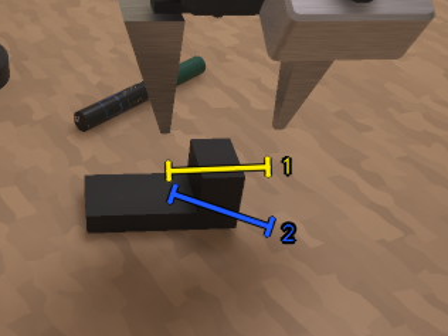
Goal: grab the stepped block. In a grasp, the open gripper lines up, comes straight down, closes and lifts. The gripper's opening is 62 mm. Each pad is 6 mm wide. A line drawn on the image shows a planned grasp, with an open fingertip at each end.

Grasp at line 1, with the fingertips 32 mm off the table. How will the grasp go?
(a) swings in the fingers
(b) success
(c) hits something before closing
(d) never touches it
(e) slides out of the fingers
b
